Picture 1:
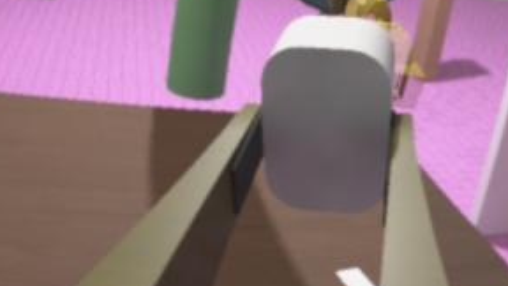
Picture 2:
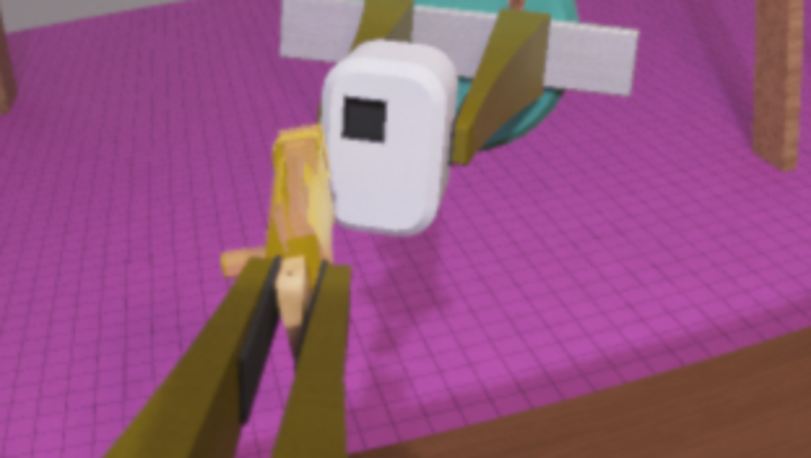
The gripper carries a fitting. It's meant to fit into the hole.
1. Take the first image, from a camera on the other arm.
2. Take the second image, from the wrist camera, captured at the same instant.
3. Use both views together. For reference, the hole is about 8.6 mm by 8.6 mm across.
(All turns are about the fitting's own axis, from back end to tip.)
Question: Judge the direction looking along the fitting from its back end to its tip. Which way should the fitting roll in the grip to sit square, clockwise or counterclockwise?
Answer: Clockwise
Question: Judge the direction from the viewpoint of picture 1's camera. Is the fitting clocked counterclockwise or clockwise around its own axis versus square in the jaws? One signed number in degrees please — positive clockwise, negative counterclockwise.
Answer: 12
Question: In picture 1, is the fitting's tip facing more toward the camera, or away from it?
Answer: Toward
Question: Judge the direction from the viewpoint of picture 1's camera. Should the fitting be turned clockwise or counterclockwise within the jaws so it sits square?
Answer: Counterclockwise
